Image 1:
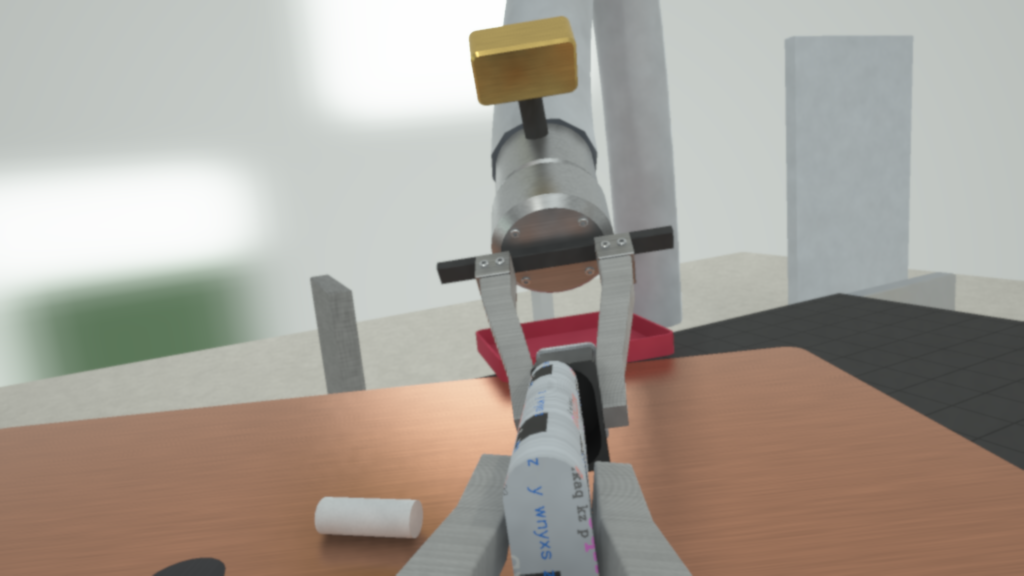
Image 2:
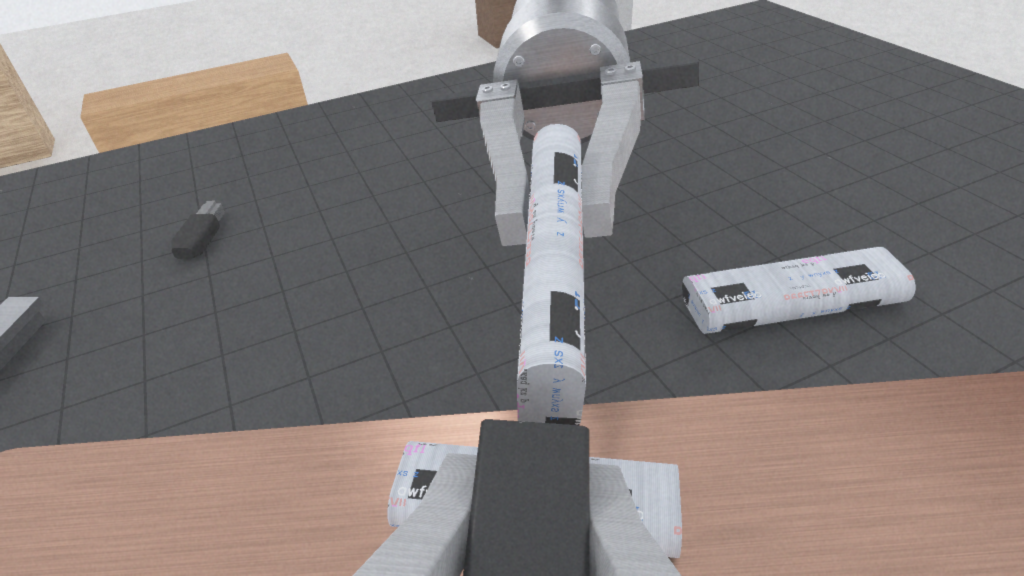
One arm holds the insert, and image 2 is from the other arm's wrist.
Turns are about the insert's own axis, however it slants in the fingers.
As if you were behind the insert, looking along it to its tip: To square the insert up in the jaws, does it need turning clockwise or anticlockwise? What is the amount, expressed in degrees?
clockwise, 11°

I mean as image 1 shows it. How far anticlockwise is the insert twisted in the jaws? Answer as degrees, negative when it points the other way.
11

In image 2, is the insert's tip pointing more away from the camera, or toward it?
toward
